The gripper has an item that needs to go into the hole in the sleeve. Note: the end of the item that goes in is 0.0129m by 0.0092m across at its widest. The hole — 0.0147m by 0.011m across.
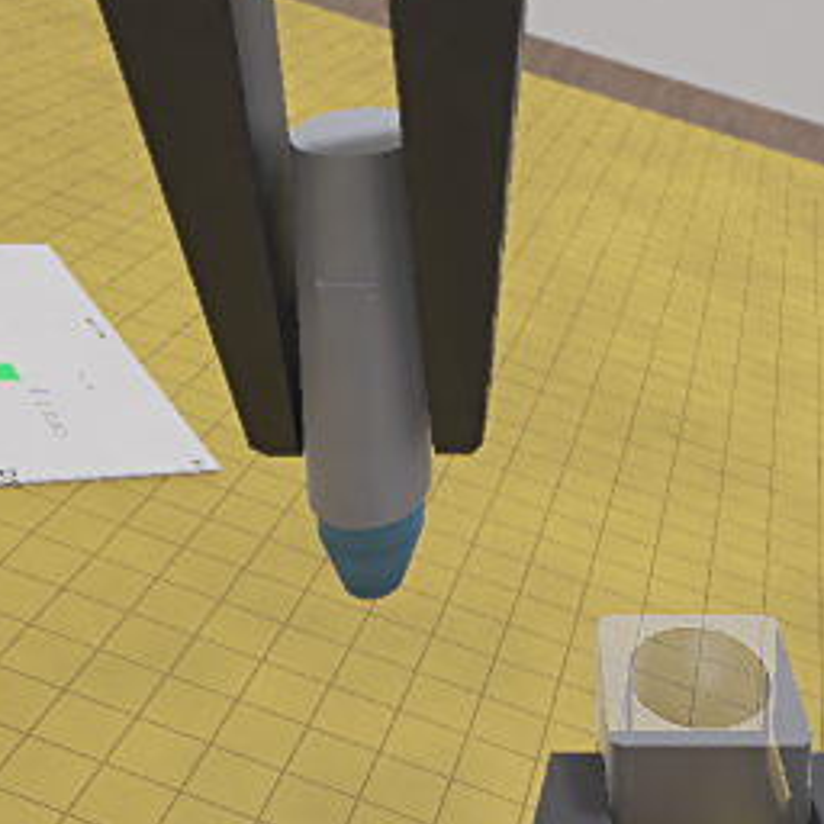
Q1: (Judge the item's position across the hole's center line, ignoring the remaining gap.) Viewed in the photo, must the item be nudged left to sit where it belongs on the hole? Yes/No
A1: No
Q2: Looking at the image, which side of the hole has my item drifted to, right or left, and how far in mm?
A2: Left, 26.7 mm
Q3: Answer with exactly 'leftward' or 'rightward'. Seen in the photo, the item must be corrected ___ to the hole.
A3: rightward
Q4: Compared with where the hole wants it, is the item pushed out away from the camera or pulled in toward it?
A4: Pushed out
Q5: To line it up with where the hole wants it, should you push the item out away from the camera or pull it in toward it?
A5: Pull in
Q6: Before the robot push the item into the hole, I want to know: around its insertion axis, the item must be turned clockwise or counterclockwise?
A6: Counterclockwise
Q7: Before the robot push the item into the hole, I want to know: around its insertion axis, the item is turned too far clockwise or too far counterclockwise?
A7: Too far clockwise
